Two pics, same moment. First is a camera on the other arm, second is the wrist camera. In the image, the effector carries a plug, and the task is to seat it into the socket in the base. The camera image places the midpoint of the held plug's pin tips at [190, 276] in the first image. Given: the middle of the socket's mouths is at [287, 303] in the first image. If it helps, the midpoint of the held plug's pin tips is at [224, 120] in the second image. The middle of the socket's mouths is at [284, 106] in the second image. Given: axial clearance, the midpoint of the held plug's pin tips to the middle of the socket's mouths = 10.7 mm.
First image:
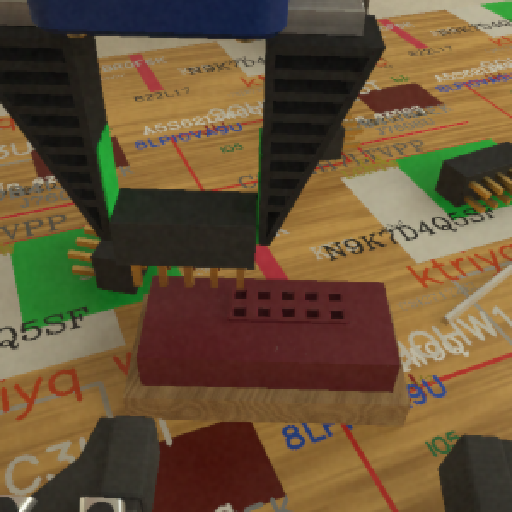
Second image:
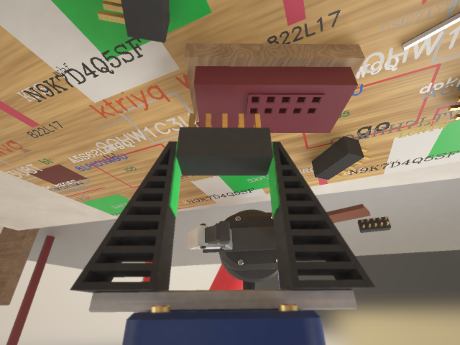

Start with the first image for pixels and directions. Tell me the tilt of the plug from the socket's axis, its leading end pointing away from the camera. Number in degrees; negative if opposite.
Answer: 0
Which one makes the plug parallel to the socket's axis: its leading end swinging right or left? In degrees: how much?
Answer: 0°
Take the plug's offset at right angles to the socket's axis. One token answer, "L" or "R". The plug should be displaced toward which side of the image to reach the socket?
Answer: R
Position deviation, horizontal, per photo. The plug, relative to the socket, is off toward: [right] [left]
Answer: Left
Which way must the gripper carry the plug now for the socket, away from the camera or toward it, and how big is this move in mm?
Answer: Toward the camera, 1.2 mm.
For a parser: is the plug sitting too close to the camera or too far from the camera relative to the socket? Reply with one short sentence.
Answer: It is too far from the camera.
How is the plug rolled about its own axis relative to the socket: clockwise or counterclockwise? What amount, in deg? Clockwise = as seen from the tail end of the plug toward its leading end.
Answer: 0°
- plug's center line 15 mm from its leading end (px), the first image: [188, 240]
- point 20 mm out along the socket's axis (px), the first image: [291, 258]
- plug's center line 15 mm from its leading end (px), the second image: [224, 144]
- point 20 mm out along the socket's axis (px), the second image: [289, 135]
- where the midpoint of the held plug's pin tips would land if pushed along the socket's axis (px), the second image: [224, 105]
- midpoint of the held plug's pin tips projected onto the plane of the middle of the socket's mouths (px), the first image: [192, 300]
